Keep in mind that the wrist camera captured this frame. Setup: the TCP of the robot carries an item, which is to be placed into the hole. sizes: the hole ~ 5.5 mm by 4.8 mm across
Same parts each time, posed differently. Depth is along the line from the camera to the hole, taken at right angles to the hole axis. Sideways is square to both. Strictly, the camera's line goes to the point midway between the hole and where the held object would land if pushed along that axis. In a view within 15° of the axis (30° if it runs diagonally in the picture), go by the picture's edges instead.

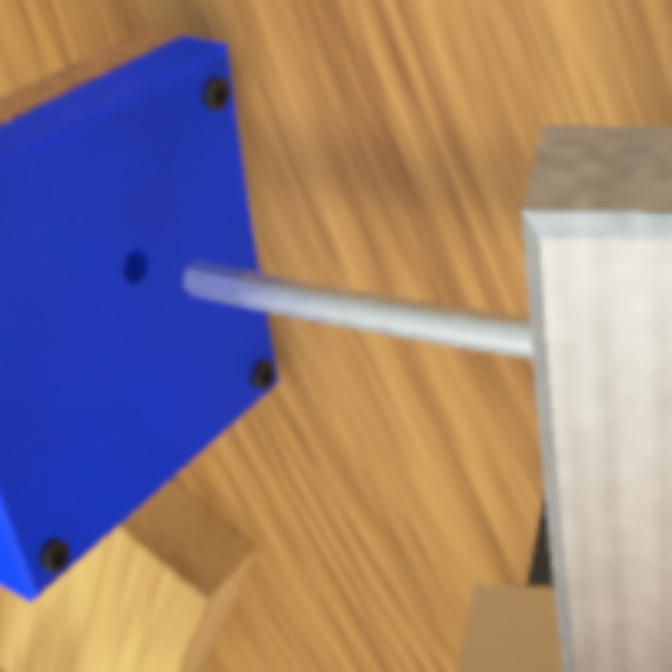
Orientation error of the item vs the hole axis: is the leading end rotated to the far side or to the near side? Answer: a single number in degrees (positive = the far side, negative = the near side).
3

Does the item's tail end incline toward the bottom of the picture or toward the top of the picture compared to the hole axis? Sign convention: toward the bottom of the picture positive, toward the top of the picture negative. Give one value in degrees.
-4
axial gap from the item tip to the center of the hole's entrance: 9.3 mm

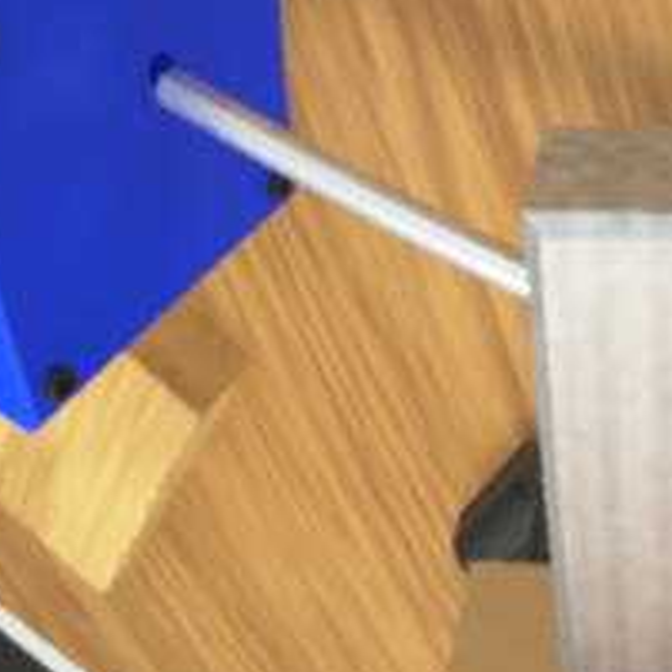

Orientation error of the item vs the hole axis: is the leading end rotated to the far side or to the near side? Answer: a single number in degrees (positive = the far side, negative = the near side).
-7

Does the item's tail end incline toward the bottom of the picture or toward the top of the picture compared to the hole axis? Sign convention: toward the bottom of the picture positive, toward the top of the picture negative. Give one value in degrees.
8
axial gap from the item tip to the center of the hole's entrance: 4.0 mm

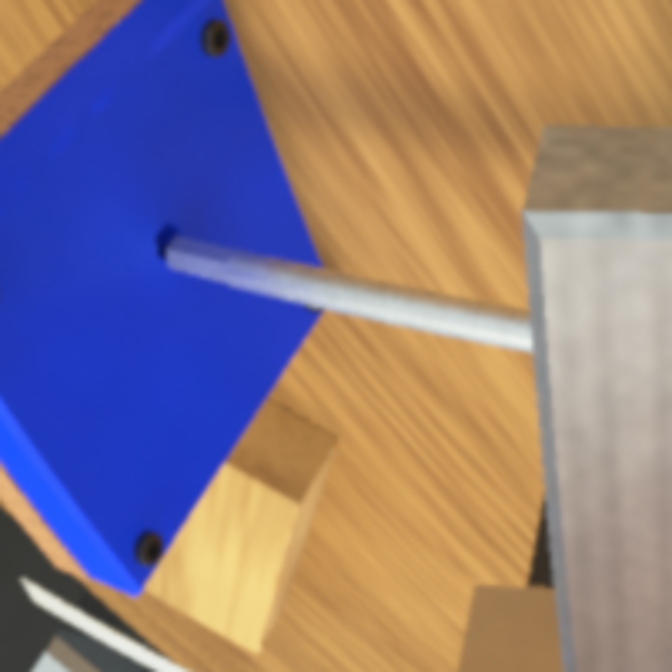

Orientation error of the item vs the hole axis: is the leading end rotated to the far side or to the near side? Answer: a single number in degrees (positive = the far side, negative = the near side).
0

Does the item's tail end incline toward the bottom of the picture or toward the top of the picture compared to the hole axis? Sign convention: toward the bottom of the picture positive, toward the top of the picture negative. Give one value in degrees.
0
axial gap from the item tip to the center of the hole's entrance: 0.1 mm

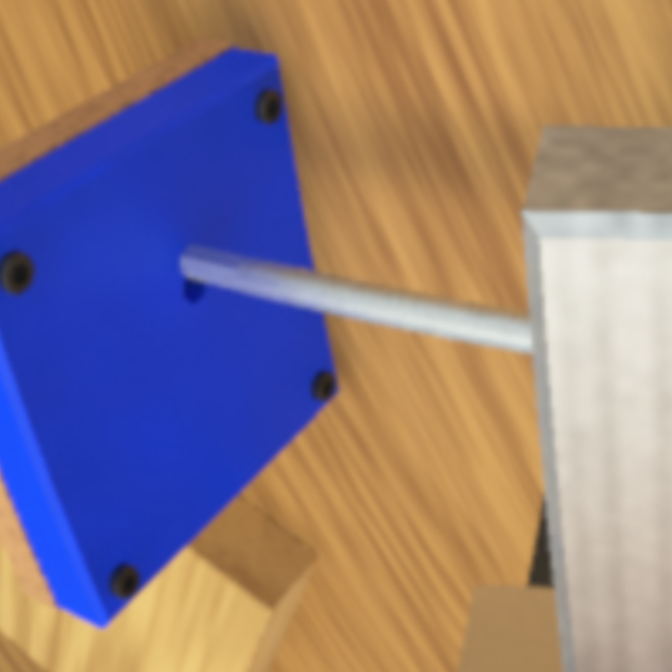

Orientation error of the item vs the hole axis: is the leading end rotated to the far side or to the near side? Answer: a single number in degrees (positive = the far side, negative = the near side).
1

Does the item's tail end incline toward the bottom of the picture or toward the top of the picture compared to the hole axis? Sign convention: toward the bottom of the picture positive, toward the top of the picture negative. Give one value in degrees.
-2
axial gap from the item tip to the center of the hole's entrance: 0.6 mm

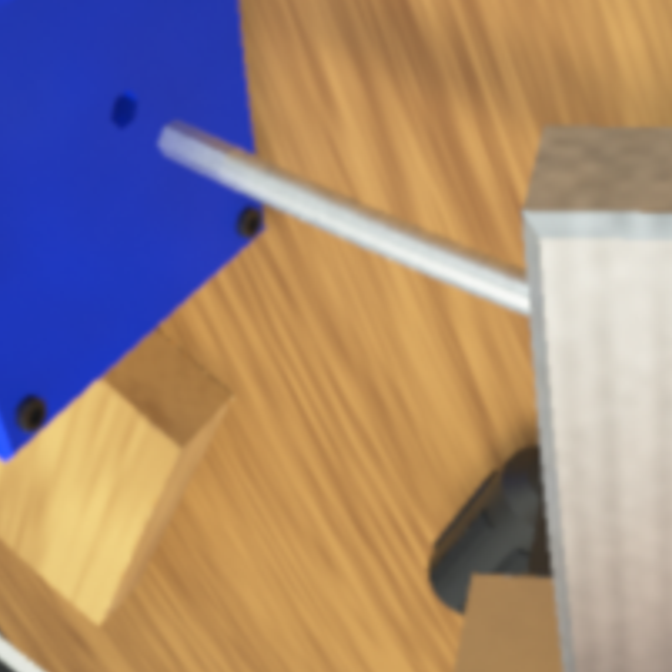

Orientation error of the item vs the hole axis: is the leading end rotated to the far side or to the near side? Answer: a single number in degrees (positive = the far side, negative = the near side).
-4

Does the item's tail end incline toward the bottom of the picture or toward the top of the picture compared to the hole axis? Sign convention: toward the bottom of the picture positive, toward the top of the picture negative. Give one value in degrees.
4
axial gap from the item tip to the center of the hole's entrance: 9.2 mm

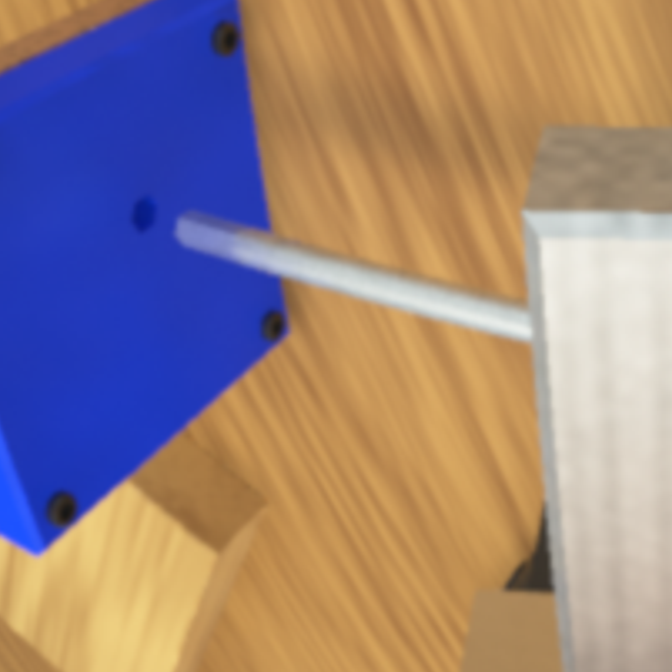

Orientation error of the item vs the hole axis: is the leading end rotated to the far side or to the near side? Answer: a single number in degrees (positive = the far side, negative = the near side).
0

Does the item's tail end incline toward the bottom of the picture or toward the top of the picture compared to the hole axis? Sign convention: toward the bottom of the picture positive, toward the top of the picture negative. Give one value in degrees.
0
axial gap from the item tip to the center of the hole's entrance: 7.6 mm
